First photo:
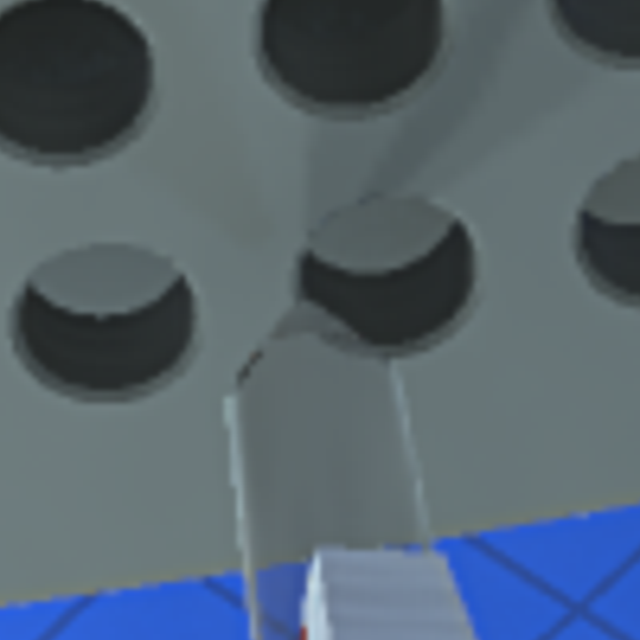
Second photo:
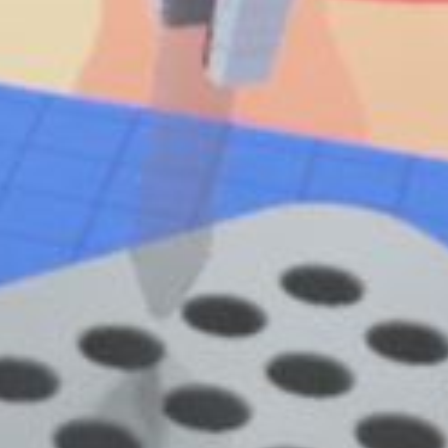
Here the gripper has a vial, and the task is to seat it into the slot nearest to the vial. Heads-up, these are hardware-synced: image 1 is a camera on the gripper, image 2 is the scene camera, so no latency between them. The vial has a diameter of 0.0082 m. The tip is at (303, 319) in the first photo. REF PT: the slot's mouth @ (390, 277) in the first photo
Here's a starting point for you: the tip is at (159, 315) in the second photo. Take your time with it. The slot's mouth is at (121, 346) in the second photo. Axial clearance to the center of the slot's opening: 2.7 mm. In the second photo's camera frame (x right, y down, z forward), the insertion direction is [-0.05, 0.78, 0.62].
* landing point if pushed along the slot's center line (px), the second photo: (156, 337)
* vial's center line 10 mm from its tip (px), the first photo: (320, 438)
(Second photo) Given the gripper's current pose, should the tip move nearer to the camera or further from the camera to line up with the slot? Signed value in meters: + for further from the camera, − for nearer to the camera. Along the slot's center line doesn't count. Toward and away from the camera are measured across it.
-0.0029
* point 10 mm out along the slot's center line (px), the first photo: (413, 392)
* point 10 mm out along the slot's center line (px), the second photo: (133, 262)
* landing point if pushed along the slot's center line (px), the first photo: (298, 290)
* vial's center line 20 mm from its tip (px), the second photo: (186, 142)
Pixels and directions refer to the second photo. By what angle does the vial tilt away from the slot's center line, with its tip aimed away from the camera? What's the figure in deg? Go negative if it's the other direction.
0.0
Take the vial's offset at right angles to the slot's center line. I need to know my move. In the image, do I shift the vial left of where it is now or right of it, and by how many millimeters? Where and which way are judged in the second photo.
Left of it, 3.4 mm
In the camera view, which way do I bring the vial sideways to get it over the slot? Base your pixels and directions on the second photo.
To the left
